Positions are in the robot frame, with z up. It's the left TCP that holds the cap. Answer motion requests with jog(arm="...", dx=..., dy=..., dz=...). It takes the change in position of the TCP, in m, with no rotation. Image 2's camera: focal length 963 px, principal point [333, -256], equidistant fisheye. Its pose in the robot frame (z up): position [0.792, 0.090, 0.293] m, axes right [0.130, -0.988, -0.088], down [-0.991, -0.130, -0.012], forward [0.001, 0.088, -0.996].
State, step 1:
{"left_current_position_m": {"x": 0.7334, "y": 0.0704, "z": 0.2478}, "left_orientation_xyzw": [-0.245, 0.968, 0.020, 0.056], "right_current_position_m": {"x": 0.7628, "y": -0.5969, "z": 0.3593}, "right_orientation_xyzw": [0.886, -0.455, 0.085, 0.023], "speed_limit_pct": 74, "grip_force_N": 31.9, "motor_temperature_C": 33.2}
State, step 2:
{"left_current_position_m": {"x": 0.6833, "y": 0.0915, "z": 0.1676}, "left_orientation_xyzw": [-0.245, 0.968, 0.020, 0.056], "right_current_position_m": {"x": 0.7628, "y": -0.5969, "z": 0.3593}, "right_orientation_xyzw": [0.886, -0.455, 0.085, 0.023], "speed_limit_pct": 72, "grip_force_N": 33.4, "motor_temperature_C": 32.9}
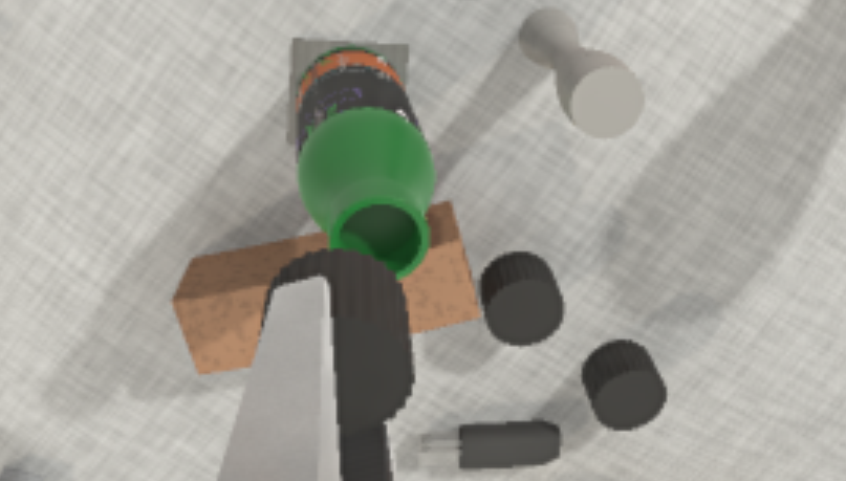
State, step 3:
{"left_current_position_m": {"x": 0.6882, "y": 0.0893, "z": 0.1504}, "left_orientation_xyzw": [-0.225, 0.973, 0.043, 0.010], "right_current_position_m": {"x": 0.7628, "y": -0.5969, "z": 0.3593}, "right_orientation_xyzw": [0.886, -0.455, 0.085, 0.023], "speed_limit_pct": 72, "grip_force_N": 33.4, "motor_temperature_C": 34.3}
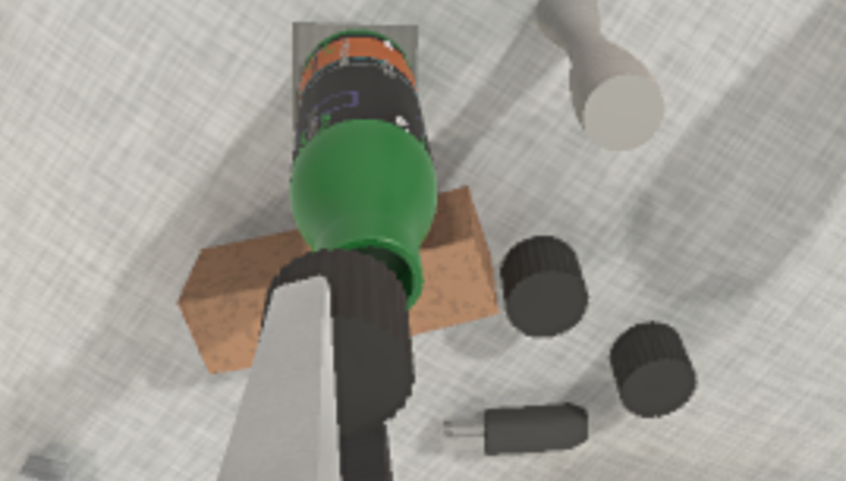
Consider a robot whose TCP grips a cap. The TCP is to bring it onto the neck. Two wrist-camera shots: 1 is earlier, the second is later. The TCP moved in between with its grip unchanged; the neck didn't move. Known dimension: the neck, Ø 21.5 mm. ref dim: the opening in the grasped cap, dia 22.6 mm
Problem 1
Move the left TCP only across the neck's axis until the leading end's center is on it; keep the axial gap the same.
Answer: jog(arm="left", dx=0.0013, dy=-0.0062, dz=-0.0005)
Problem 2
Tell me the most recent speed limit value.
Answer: 72%
